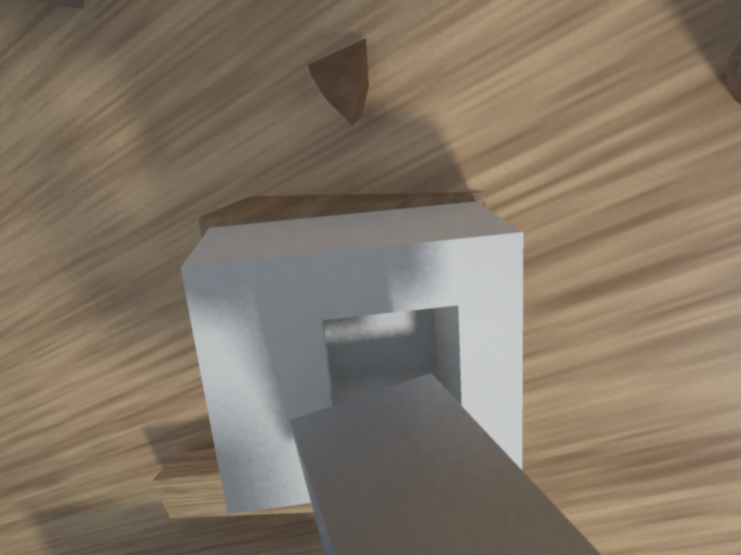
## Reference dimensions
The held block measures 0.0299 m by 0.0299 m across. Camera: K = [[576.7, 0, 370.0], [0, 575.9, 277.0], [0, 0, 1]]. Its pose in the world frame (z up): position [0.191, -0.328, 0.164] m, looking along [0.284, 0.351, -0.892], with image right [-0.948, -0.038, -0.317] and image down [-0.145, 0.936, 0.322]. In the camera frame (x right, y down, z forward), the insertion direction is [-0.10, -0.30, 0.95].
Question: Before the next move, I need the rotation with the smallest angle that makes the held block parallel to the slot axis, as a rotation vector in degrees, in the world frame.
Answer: [-2, 12, 0]
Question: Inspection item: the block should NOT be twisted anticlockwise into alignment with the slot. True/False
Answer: True
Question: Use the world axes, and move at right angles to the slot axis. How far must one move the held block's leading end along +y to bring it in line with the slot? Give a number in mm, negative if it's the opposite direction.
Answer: -9
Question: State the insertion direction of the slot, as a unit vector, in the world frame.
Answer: [0.41, 0.05, -0.91]
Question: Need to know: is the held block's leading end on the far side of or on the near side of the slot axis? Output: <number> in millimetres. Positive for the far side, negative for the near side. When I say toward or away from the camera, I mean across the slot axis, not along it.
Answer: 7
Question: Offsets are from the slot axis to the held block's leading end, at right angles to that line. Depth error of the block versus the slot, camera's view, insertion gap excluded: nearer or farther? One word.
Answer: farther
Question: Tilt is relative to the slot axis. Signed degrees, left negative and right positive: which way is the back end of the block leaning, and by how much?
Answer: +12°
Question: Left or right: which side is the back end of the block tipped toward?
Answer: Right
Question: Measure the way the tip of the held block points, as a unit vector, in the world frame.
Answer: [0.58, 0.08, -0.81]
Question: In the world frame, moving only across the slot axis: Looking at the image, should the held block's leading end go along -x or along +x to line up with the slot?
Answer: -x
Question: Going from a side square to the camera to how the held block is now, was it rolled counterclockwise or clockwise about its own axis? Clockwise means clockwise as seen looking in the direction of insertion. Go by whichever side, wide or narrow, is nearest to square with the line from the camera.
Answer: clockwise
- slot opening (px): x=395, y=374
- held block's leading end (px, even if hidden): x=373, y=455
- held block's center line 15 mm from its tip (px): x=398, y=500
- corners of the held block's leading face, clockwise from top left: x=293, y=420, x=425, y=376, x=444, y=485, x=323, y=532
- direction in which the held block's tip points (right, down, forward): [-0.30, -0.27, 0.91]
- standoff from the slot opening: 19 mm
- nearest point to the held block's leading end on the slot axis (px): x=408, y=416
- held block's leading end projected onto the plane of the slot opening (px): x=365, y=408
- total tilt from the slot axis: 12°
